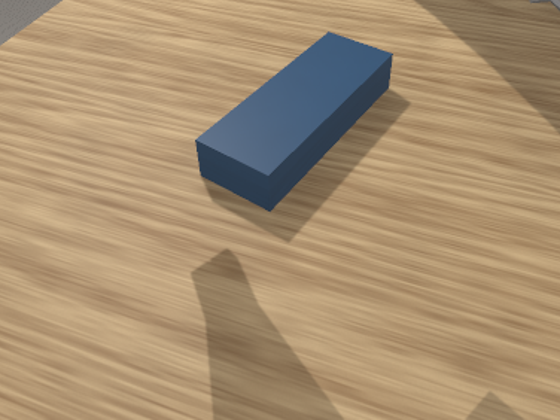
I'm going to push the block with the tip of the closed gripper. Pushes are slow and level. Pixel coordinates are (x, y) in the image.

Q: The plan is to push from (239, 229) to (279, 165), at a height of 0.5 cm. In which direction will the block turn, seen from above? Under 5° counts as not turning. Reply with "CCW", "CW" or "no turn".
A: no turn
